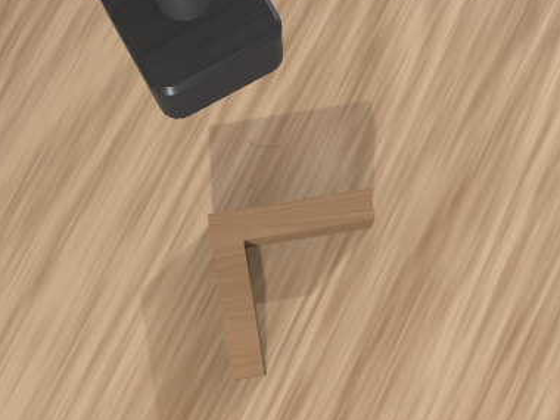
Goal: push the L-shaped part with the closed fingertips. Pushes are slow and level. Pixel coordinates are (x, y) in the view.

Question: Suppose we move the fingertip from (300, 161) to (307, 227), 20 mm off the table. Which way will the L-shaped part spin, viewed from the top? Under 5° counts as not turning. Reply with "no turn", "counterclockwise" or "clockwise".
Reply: clockwise

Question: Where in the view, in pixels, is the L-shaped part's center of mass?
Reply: (268, 261)
